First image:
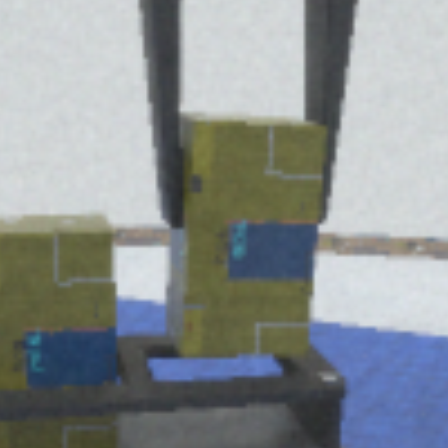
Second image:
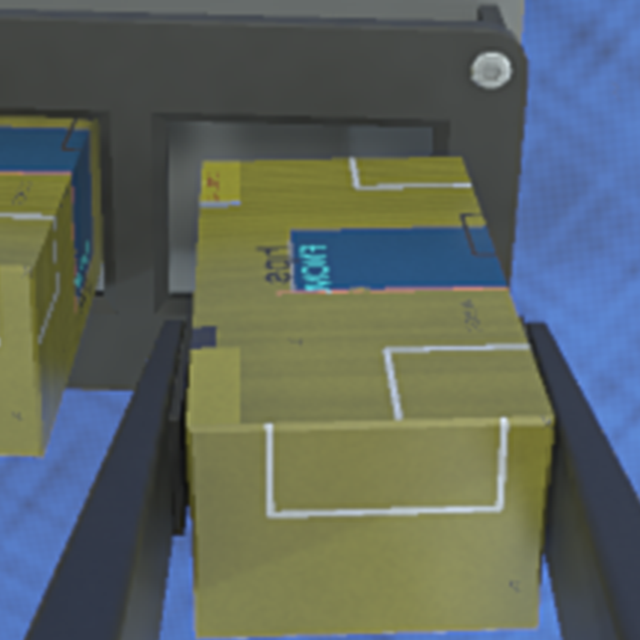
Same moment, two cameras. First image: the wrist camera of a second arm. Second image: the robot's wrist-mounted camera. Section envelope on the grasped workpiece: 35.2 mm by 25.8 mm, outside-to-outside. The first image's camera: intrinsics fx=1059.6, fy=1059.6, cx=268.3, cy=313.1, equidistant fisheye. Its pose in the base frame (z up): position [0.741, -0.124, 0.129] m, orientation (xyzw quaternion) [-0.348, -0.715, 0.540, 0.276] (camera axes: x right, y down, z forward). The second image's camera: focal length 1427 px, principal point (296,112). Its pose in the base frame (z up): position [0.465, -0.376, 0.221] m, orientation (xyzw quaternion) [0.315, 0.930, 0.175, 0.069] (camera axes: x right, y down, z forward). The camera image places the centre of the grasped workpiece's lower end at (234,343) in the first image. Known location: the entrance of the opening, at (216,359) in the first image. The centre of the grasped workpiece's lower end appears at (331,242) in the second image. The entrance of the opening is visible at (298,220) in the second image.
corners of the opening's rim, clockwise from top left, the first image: (144,348), (269,341), (293,371), (157,379)
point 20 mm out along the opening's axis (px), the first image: (217,290)
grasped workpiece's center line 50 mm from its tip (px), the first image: (246,167)
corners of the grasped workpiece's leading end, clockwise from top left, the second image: (206,163), (456,158), (450,316), (211,322)
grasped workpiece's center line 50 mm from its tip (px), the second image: (359,454)
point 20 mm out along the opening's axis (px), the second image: (295,288)
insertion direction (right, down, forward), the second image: [0.02, -0.37, 0.93]
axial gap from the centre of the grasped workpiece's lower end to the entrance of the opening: 4.6 mm
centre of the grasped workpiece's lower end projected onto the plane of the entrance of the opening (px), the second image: (331,227)
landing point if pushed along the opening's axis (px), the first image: (233,359)
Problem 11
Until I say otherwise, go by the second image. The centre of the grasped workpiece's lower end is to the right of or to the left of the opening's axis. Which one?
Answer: right
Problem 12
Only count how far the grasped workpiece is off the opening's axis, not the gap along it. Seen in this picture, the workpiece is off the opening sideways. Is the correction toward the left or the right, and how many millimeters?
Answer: Toward the left, 4.8 mm
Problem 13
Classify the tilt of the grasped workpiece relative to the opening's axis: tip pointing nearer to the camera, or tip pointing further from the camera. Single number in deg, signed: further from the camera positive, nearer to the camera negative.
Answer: 0
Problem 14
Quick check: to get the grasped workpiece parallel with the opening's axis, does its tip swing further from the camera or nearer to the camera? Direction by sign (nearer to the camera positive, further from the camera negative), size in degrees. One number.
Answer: 0
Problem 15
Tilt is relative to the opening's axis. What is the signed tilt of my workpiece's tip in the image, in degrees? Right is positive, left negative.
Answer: -3°
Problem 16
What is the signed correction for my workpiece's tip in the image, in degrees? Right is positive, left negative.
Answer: 3°
